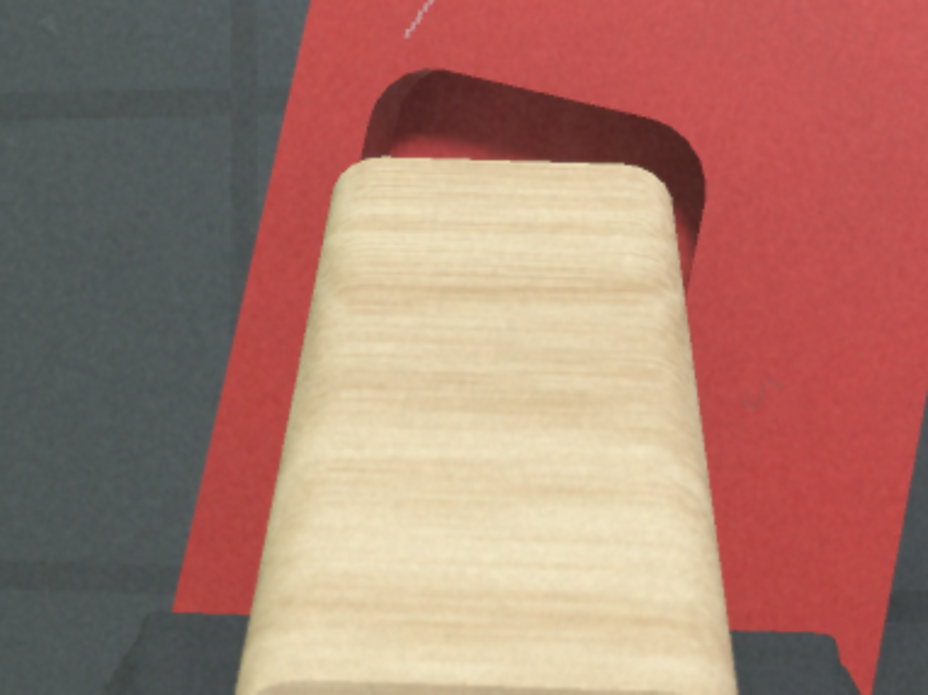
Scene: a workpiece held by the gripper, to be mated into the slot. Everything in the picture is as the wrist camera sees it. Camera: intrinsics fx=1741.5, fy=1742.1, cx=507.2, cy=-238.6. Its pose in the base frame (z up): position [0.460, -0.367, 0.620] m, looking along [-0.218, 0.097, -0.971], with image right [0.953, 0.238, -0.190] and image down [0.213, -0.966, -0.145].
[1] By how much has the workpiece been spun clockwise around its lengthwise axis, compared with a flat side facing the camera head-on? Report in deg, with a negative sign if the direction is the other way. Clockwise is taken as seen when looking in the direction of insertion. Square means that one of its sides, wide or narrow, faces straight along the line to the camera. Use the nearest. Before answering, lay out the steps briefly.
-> Across its tip, its midline runs from (332, 300) to (666, 311)
Square to the camera, that would run from (332, 300) to (666, 311)
So it's rolled about 0°
=> 0
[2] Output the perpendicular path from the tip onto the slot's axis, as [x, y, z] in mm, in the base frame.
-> [-1.6, 1.0, 0.0]
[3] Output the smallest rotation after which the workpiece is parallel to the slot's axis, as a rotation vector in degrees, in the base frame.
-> [-25, -16, 0]
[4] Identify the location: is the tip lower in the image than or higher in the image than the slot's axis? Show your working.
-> Tip at (499, 306), slot at (510, 268)
Gap along the axis ≈ 11.9 mm
Pushed straight in, it lands at (525, 284)
Its miss has a component of 16.1 px down in the image
Scale that way ≈ 11.66 px/mm
Offset = 16.1 / 11.66 = 1.4 mm
=> Lower
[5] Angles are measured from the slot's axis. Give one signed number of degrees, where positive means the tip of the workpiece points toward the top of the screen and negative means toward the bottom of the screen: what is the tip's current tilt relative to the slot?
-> 28
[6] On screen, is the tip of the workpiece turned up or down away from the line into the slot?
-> up
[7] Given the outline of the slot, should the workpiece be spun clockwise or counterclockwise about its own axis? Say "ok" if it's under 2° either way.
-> Clockwise
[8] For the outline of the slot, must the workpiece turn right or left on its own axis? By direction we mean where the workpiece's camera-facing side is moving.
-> Right
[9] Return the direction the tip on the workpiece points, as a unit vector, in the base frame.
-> [-0.26, 0.41, -0.87]
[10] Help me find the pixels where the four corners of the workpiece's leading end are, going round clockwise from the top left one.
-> (330, 155), (675, 165), (657, 447), (333, 437)
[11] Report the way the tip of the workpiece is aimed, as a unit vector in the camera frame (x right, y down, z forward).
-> [0.01, -0.33, 0.95]
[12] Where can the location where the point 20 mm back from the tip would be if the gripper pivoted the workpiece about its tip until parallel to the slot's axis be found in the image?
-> (443, 350)
